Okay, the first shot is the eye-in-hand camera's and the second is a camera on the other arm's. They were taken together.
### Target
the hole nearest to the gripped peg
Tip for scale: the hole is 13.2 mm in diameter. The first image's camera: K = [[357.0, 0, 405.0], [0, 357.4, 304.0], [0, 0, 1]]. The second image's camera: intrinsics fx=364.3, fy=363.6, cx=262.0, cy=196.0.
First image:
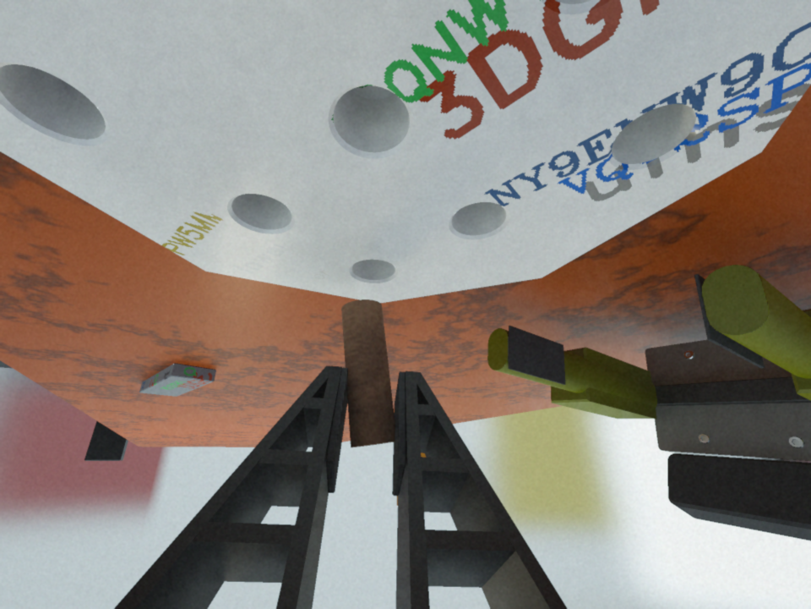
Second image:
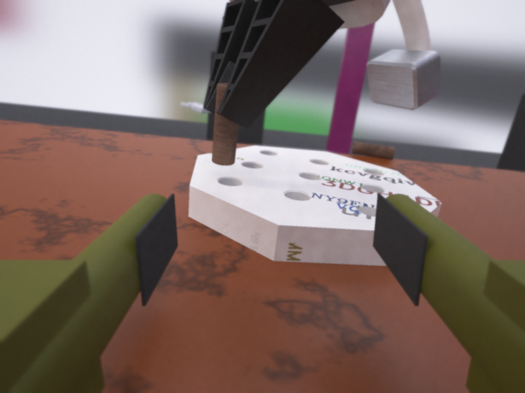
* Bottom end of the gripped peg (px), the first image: (361, 307)
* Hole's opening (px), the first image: (373, 272)
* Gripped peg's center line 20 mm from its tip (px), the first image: (367, 373)
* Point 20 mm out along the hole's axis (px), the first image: (372, 334)
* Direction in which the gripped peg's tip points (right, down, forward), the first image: [-0.13, -0.92, 0.37]
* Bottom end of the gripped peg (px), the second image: (223, 161)
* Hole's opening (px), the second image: (230, 181)
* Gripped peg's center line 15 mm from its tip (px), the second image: (225, 133)
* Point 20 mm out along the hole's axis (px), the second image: (233, 144)
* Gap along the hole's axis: 10.3 mm
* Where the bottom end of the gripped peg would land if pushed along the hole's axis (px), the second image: (221, 179)
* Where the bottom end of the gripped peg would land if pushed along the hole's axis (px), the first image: (362, 277)

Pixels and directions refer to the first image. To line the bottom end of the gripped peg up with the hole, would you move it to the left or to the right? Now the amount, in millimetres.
3.3 mm right

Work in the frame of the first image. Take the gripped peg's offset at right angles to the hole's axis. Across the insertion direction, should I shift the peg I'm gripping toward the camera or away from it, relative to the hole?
I should shift it toward the camera.

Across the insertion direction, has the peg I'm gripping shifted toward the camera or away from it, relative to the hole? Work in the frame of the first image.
It has shifted away from the camera.
